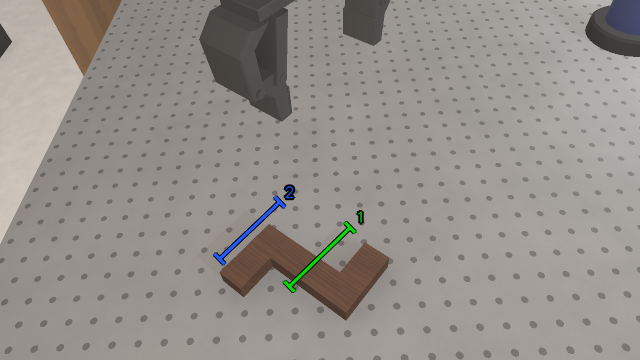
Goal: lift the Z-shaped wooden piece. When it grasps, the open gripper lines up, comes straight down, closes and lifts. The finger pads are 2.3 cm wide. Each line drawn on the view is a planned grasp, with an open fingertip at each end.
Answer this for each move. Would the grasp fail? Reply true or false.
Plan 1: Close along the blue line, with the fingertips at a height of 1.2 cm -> true
